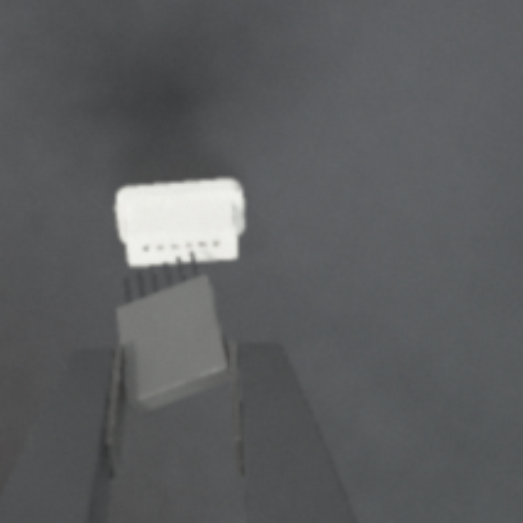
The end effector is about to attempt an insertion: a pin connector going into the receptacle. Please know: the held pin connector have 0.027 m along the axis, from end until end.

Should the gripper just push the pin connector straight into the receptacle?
Not yet. Swing the pin connector's back end 7° left and 4° to the near side, pivoting on its tip. Twist it 17° clockwise, as seen from its back end. Move the pin connector 4 mm right and 1 mm to the near side. Then guide it straight in.
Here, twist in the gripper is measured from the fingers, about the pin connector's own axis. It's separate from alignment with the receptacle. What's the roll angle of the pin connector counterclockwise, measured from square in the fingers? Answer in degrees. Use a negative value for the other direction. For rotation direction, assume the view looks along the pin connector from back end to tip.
17
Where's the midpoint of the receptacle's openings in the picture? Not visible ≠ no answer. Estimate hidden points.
(181, 246)
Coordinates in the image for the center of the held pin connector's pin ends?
(158, 265)
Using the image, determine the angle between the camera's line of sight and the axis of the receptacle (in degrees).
39°
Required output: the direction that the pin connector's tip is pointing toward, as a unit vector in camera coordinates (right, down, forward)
[-0.12, -0.56, 0.82]
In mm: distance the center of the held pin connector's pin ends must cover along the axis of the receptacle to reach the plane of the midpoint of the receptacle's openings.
4 mm
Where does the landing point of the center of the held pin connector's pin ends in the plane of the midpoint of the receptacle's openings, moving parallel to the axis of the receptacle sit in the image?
(158, 249)
